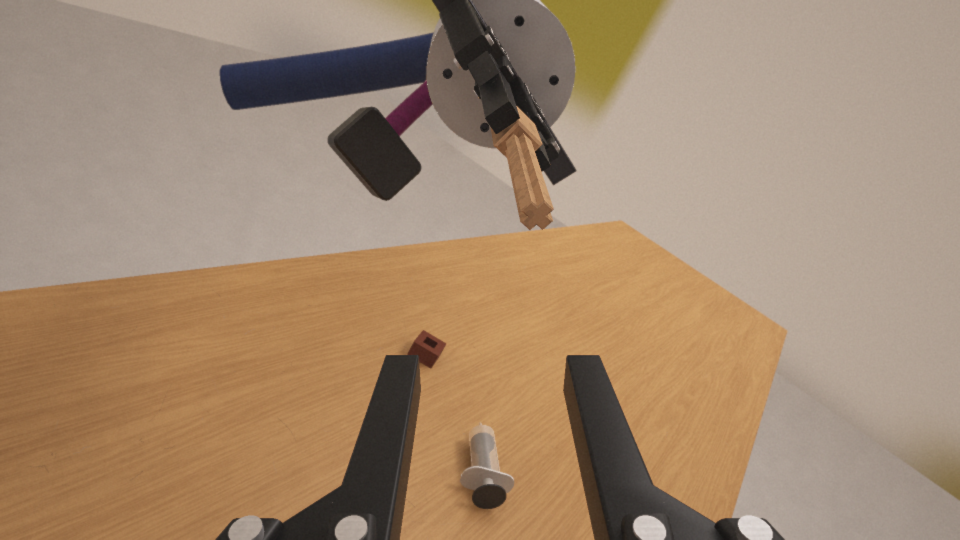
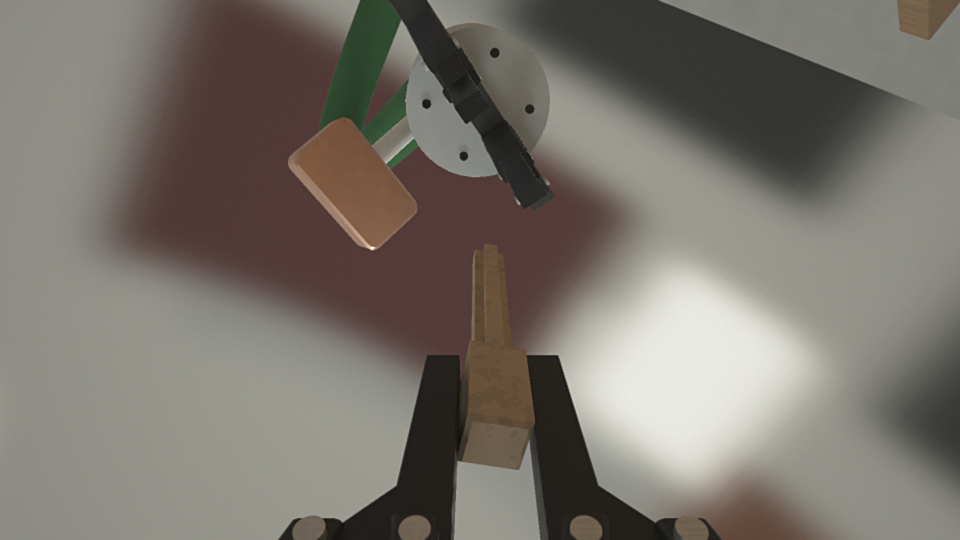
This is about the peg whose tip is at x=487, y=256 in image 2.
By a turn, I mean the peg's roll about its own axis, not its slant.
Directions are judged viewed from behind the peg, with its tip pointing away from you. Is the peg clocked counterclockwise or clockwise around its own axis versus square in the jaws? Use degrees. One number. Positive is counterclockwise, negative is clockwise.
-12

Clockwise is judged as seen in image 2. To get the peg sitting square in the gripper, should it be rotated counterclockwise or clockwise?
Counterclockwise
